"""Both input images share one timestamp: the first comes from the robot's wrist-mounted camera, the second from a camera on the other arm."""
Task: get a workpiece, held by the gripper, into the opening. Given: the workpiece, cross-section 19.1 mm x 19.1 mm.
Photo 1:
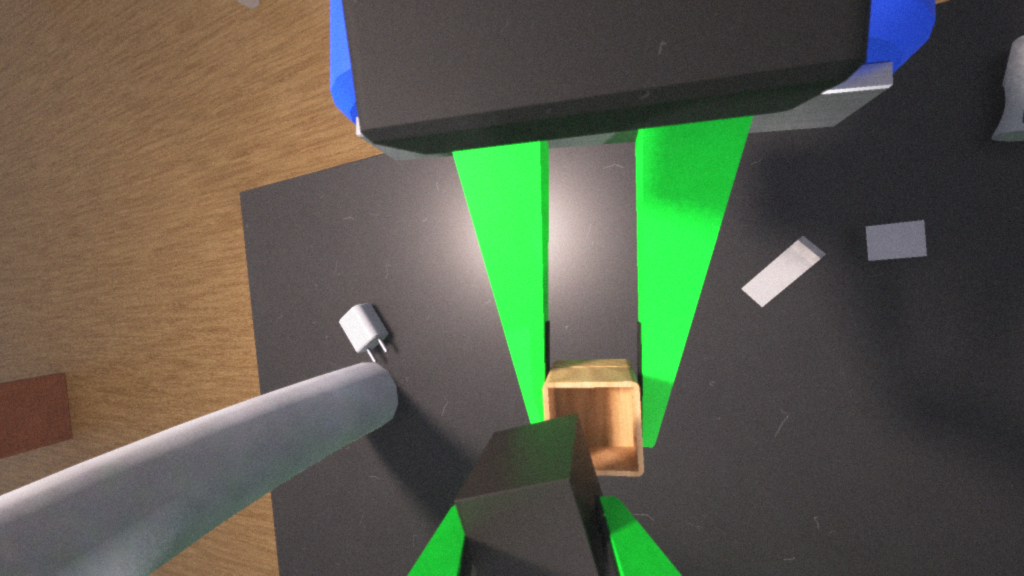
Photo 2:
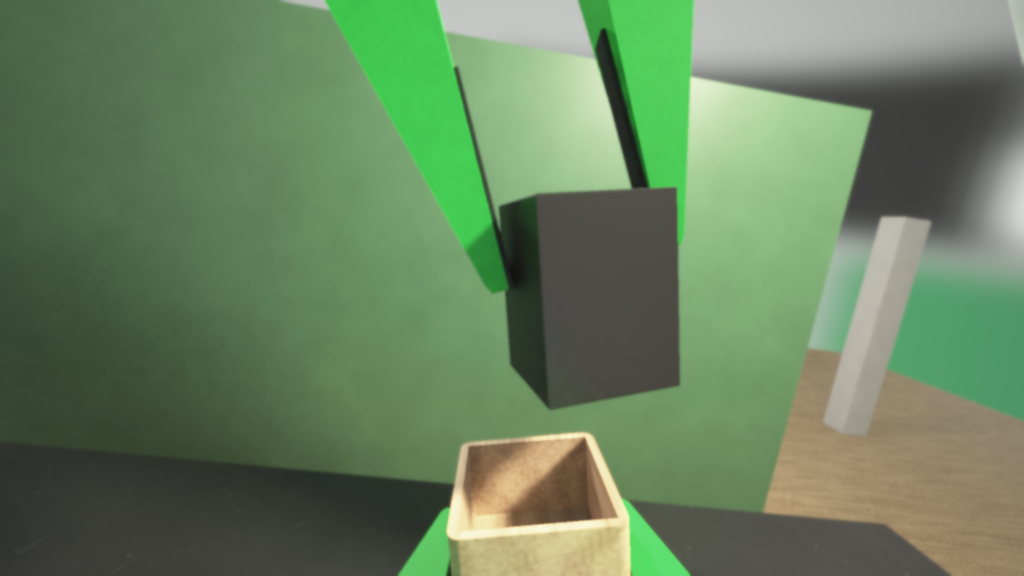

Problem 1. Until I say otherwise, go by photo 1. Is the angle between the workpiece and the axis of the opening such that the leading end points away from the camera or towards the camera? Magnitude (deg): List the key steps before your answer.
If it were straight, the workpiece would be seen about 27° from end-on
It's seen about 28° from end-on
Its back end leans 28 - 27 = 1° away from the camera, so its leading end points towards the camera
Final answer: towards, 1°

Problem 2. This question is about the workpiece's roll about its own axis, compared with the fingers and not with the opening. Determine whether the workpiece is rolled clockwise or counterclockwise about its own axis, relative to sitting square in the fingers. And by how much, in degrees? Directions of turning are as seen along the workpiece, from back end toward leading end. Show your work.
Across its leading end, its midline runs from (507, 472) to (590, 455)
Square in the fingers, that would run from (505, 462) to (592, 465)
So it's rolled about 14° counterclockwise
Final answer: counterclockwise, 14°

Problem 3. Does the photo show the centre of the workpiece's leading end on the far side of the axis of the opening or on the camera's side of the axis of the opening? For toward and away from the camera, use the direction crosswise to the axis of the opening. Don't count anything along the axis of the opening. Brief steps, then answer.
Photo 1: leading end at (548, 464), opening at (592, 428)
Photo 2: leading end at (586, 374), opening at (531, 476)
Let g be the gap along the axis, d the offset away from photo 1's camera, and s the offset to the right in photo 1
s ≈ -8.9 mm
In photo 1 it looks 8.2 mm out along the axis: 0.37 g + 0.92 d + 0.1 s = 8.2
In photo 2 it looks 13.7 mm out along the axis: 0.84 g + 0.54 d + 0.08 s = 13.7
Solving: g = 14.6 mm, d = 4.0 mm
Final answer: far side

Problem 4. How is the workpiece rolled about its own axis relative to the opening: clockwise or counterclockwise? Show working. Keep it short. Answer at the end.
Across its leading end, its midline runs from (507, 472) to (590, 455)
Matched to the opening, that would run from (505, 463) to (592, 465)
So it's rolled about 13° counterclockwise
Final answer: counterclockwise

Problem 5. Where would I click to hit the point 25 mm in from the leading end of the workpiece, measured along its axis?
(529, 541)

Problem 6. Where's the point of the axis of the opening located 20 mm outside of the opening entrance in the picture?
(591, 468)

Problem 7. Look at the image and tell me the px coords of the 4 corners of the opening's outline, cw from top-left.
(547, 387), (633, 386), (638, 471), (553, 468)

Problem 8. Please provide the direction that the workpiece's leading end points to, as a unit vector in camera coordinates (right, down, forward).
[0.20, -0.07, 0.98]

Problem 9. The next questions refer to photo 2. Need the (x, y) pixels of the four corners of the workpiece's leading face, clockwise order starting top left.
(510, 365), (611, 349), (680, 386), (549, 411)

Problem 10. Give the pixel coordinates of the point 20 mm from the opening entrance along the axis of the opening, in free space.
(523, 350)

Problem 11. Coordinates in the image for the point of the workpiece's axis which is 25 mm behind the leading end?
(578, 209)

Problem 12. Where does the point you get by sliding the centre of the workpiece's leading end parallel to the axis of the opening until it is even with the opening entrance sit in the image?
(590, 463)

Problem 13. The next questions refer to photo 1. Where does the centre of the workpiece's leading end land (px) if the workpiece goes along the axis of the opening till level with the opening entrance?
(554, 436)
